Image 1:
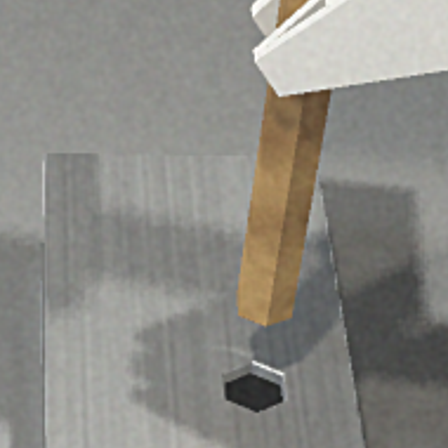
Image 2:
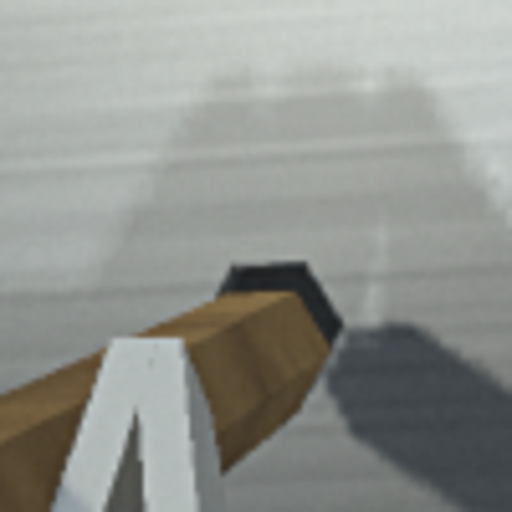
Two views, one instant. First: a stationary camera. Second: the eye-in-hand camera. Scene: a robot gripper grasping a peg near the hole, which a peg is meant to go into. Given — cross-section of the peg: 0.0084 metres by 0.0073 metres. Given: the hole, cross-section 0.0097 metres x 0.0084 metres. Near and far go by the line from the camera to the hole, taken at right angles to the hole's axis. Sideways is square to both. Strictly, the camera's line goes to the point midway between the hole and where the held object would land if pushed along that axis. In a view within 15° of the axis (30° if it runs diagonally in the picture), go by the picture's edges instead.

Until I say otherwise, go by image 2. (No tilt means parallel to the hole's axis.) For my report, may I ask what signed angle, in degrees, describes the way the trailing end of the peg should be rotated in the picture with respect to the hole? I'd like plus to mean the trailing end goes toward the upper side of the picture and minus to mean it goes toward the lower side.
+3°

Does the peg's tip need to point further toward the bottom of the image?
Yes

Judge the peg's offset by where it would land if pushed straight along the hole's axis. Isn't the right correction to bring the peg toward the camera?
No

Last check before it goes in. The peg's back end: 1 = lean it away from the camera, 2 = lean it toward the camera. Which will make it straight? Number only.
1

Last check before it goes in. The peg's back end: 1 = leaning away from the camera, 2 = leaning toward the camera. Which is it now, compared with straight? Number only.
2
